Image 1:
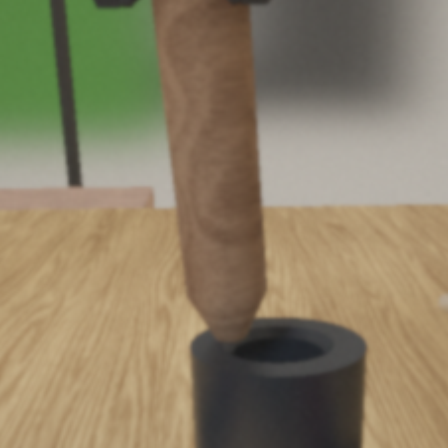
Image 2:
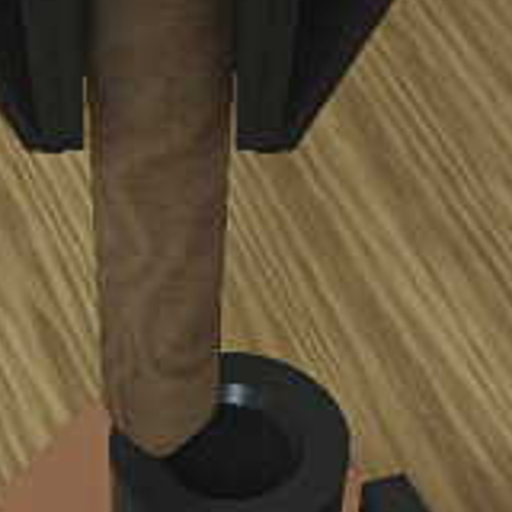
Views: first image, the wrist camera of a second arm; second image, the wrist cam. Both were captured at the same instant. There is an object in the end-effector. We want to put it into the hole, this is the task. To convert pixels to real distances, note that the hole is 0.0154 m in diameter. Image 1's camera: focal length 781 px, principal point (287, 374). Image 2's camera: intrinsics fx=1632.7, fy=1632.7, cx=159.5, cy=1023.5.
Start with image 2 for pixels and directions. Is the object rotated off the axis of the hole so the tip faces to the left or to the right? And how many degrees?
0.2° right
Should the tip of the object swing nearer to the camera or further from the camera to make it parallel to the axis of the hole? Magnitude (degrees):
7.8° nearer
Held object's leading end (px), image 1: (230, 335)
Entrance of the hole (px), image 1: (278, 343)
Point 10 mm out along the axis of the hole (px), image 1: (278, 285)
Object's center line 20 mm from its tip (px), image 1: (220, 220)
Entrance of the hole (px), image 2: (230, 441)
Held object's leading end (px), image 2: (160, 436)
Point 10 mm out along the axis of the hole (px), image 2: (234, 378)
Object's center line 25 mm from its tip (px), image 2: (160, 290)
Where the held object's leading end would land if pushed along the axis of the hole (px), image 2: (159, 439)
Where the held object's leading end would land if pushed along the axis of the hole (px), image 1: (231, 338)
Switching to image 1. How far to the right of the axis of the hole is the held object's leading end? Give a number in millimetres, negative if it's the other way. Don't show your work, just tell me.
-8.0
